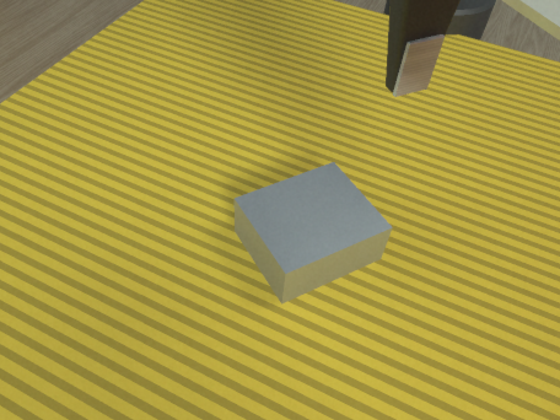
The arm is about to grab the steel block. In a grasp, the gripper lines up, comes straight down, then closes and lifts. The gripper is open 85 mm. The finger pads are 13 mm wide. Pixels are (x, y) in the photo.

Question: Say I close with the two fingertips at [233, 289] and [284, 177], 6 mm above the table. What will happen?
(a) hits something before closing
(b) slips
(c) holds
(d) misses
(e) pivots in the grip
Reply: b
